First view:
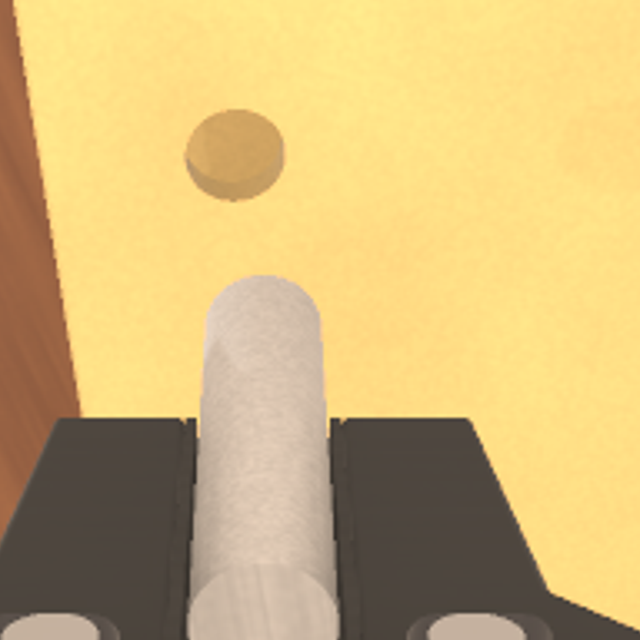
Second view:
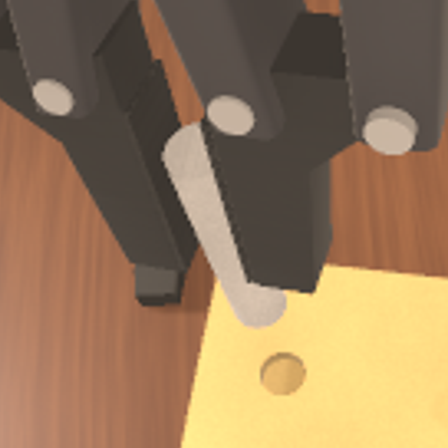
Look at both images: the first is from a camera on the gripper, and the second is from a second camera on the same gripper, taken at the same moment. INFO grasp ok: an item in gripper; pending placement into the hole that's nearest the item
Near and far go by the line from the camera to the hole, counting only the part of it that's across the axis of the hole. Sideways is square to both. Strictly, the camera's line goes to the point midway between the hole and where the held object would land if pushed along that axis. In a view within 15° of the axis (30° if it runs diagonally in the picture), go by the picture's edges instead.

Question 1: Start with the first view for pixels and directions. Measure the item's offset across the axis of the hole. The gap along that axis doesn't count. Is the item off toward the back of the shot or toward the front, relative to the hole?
Toward the front
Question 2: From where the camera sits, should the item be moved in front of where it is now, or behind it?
behind
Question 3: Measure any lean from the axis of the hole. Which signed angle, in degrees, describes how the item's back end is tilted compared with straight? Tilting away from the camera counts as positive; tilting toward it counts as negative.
-4°
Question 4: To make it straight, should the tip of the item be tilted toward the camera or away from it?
The tip should be tilted 4° toward the camera.
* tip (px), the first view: [263, 327]
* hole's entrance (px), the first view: [235, 156]
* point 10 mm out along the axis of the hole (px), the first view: [244, 208]
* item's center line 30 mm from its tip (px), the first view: [263, 554]
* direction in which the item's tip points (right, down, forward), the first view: [0.00, -0.50, 0.87]
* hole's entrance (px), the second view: [282, 373]
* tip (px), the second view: [259, 303]
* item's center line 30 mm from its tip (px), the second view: [212, 187]
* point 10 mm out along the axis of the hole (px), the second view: [276, 355]
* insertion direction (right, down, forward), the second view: [-0.06, 0.45, 0.89]
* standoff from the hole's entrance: 30.6 mm
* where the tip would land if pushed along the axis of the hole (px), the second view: [283, 370]
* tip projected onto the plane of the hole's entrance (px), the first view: [233, 149]
